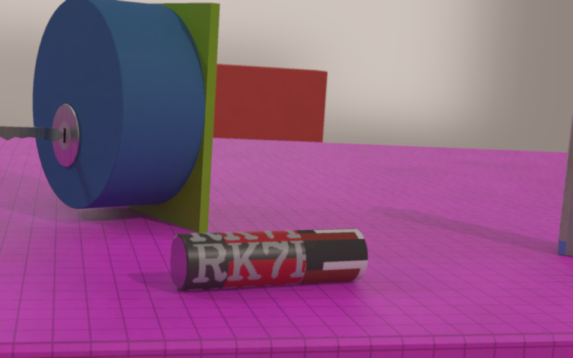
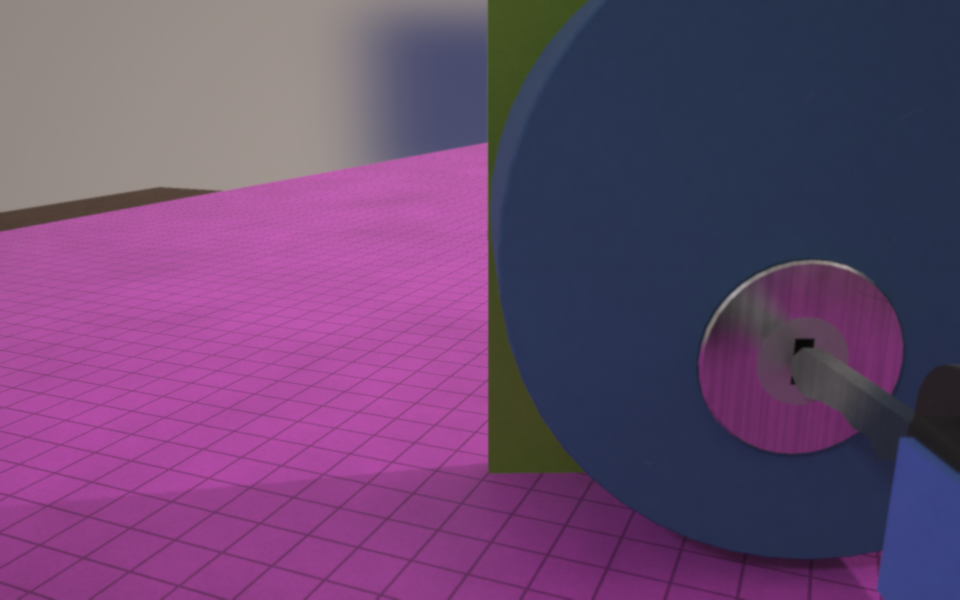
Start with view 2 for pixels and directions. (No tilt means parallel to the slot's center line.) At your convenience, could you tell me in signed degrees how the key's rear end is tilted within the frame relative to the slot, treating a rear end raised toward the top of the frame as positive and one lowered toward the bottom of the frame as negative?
+2°
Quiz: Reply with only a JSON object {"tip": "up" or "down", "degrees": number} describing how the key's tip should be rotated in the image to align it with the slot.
{"tip": "up", "degrees": 2}
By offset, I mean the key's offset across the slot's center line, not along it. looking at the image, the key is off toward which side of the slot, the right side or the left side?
the left side
